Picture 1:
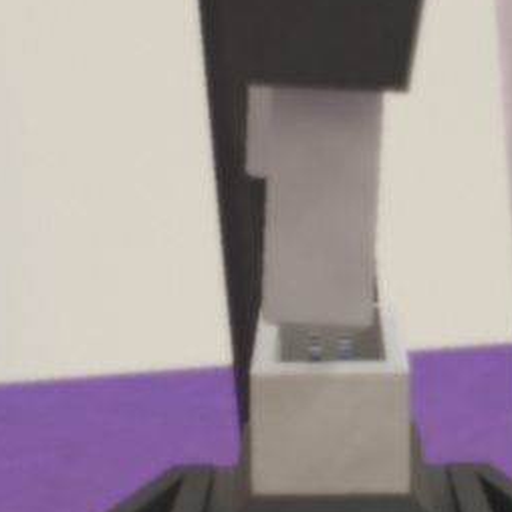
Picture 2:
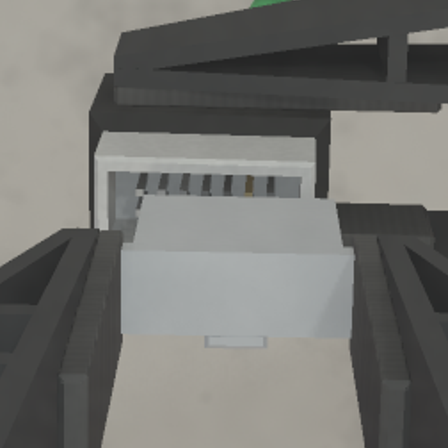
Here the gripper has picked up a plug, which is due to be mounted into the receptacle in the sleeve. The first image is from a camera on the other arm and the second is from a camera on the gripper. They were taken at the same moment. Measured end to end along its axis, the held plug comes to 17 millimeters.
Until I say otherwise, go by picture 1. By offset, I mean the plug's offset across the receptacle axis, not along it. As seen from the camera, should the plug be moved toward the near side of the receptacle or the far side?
far
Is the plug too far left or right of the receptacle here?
left
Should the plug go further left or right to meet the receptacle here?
right
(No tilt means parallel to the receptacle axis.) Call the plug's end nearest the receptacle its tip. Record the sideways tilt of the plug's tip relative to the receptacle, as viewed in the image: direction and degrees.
Left, 3°
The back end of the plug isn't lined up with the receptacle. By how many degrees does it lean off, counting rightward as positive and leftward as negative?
+3°
